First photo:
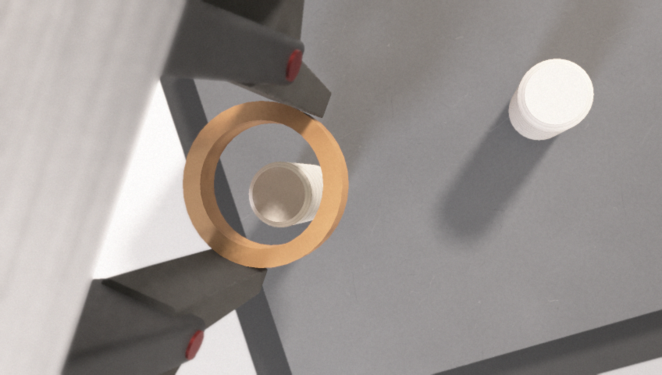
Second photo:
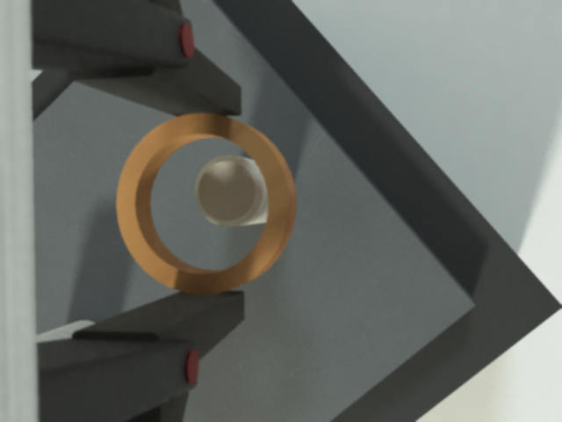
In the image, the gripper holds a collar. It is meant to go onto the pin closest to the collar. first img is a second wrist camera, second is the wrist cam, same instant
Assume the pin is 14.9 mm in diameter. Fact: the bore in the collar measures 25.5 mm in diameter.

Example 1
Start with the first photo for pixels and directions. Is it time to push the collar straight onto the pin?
Yes. It's lined up and straight, so push it straight on.

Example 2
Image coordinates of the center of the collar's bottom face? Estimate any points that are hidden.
(271, 184)

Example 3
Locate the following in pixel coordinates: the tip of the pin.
(278, 194)

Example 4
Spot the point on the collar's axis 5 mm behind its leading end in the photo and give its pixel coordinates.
(263, 184)

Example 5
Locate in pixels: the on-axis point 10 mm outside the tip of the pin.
(264, 195)

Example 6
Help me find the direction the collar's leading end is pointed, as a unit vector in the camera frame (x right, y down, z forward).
[0.20, -0.02, 0.98]

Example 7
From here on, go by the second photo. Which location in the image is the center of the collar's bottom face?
(212, 203)

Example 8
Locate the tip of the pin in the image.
(226, 191)

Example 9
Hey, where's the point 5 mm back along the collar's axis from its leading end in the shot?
(204, 203)

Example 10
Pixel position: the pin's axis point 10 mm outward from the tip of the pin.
(211, 190)

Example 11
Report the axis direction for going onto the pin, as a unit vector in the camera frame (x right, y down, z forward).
[0.21, -0.01, 0.98]

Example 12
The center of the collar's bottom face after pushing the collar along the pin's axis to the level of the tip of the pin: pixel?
(225, 203)

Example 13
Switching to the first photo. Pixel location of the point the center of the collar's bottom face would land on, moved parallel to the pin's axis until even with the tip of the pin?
(283, 184)
